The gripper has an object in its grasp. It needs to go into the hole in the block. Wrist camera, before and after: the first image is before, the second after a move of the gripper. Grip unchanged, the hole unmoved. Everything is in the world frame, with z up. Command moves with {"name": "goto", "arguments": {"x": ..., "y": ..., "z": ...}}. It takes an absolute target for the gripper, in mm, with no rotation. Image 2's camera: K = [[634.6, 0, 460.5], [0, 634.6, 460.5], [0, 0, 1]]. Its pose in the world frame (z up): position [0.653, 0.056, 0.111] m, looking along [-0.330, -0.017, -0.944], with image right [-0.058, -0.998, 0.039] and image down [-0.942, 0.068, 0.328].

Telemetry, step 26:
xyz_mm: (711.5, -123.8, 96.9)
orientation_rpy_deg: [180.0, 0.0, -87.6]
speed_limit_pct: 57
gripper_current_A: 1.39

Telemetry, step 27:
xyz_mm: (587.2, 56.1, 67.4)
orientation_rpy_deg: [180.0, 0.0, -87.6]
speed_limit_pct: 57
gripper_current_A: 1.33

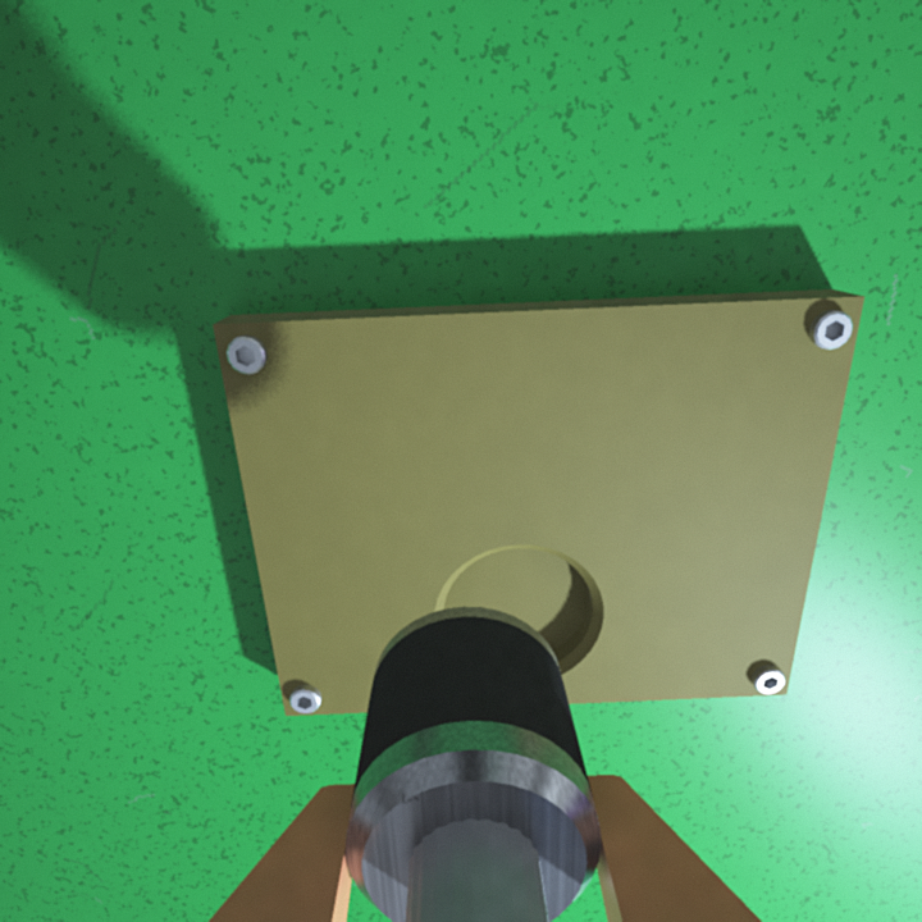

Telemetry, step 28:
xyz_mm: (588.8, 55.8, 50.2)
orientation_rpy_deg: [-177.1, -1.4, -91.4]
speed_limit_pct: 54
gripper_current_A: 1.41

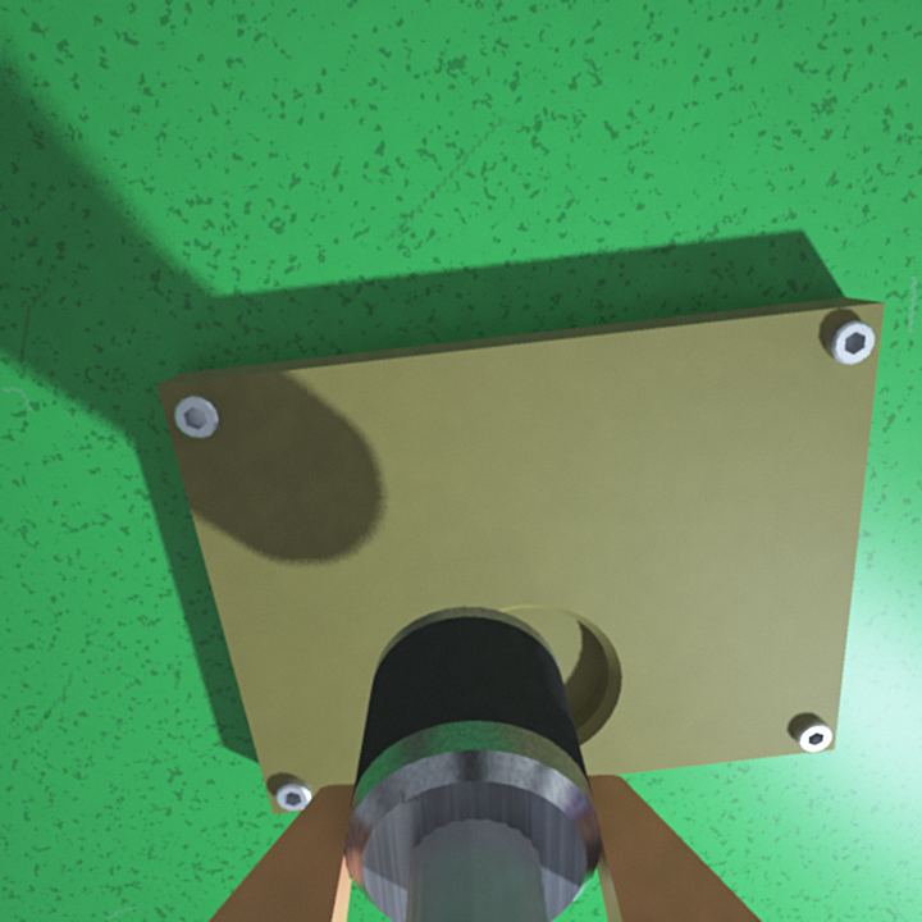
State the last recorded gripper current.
1.41 A
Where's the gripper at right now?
(588.8, 55.8, 50.2)
